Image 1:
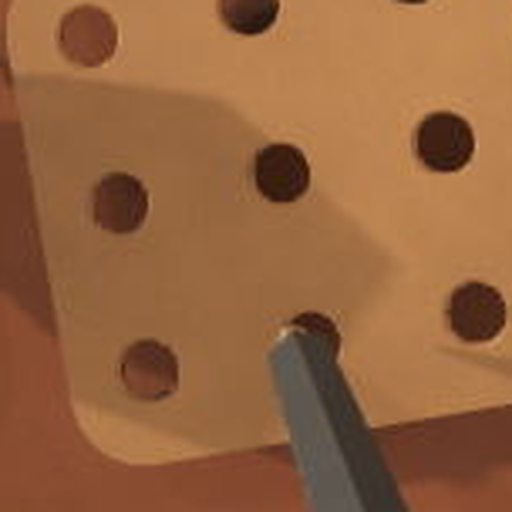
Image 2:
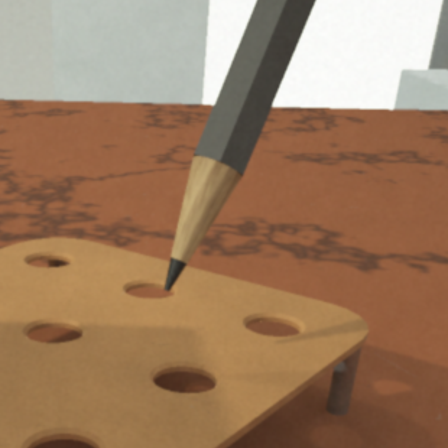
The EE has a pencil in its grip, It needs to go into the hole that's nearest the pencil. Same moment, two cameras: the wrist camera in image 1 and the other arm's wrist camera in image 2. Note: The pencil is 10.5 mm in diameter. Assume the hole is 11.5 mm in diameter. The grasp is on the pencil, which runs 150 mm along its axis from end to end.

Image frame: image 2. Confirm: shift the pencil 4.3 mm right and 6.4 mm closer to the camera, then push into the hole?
No. Swing the pencil's back end 20 deg left and 23 deg closer to the camera, pivoting on its leading end. Then make that move, and push it straight in.
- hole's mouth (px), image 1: (310, 343)
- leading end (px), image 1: (286, 325)
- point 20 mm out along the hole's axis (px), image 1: (261, 380)
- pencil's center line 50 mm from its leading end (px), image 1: (320, 415)
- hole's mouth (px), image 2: (185, 376)
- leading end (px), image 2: (166, 290)
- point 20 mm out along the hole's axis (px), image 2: (192, 268)
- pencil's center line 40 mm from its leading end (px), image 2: (260, 64)
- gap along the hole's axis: 13.6 mm
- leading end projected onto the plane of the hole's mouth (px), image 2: (162, 360)
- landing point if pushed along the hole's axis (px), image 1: (318, 303)
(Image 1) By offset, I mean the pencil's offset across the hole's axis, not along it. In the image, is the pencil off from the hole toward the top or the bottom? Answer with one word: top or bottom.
top
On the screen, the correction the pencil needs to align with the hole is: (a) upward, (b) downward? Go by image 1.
(b) downward
